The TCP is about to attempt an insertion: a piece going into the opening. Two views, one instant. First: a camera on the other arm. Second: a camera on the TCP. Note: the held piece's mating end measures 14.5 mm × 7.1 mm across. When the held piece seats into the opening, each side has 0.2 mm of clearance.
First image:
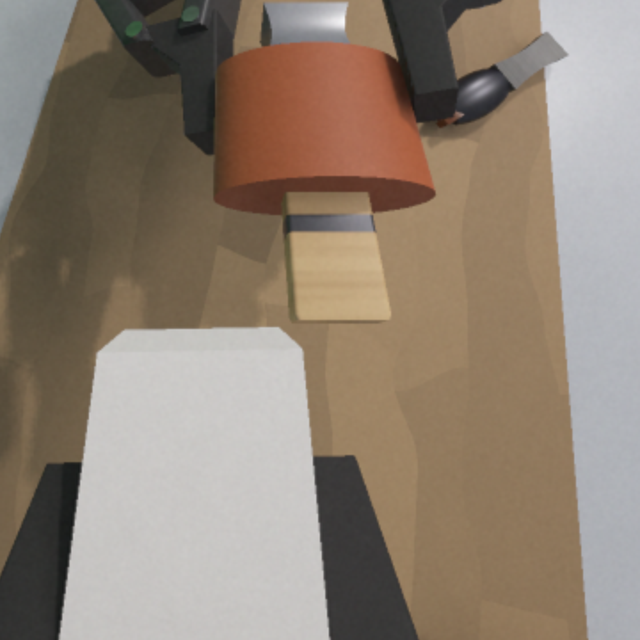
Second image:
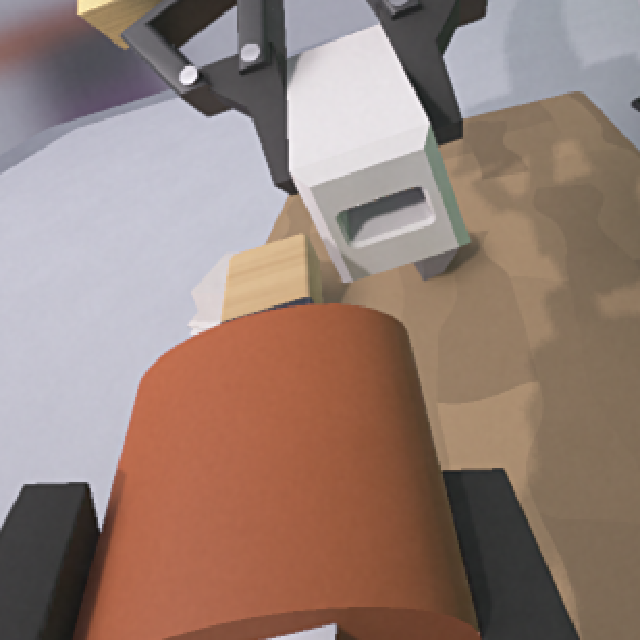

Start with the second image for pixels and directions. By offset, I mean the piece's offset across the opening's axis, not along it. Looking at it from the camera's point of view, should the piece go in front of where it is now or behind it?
front
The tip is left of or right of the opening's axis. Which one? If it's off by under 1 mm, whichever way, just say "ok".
Left
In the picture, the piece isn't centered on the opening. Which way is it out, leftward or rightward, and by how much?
Leftward, 19.9 mm
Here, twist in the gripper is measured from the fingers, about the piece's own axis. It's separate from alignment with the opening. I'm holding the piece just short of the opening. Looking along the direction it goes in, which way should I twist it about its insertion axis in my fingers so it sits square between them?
Clockwise
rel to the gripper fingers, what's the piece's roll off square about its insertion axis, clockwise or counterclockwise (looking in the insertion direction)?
counterclockwise
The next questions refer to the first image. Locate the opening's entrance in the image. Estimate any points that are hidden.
(204, 334)
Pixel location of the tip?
(339, 321)
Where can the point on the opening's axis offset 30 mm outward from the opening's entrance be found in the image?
(207, 149)
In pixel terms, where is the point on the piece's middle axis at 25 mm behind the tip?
(319, 165)
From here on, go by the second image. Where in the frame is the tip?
(274, 258)
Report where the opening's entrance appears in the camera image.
(386, 217)
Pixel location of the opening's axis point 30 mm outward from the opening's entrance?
(437, 409)
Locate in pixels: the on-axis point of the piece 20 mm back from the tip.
(271, 378)
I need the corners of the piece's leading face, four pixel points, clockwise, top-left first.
(230, 255), (305, 232), (318, 260), (245, 282)
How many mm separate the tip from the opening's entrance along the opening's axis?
1.2 mm
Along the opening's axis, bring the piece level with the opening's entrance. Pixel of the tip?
(274, 252)
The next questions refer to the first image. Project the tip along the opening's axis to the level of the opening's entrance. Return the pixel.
(340, 331)
